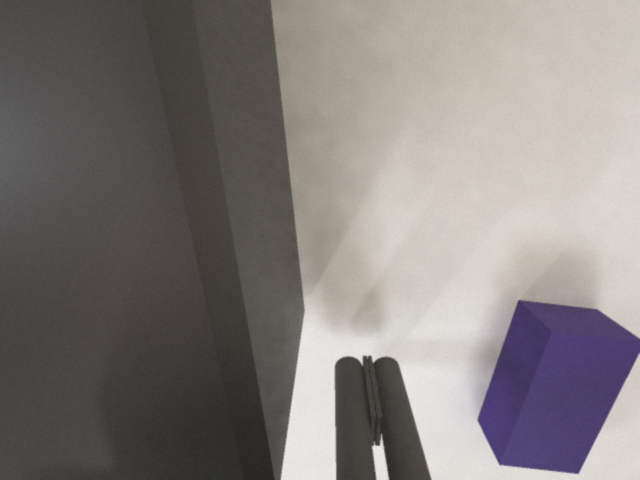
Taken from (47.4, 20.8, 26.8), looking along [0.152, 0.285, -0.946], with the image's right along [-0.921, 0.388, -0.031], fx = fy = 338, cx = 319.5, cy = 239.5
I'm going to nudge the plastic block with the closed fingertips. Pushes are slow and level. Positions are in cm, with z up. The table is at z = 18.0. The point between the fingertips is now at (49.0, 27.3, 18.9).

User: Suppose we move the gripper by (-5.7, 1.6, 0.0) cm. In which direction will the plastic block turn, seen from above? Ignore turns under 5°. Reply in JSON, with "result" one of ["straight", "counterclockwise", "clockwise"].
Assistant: {"result": "clockwise"}

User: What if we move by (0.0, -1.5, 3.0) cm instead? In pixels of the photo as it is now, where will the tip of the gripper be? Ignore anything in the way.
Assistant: (353, 412)

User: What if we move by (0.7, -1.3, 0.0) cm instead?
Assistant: (327, 339)
